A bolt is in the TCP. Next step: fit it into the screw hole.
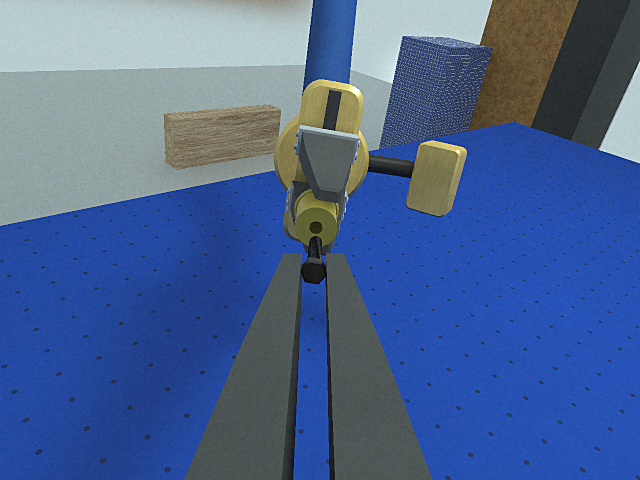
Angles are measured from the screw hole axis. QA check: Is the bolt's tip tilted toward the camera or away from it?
The tip is tilted 5° away from the camera.
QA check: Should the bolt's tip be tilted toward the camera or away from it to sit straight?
The tip should be tilted 5° toward the camera.
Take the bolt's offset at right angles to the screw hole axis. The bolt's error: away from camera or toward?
Toward the camera.
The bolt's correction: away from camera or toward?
Away from the camera.
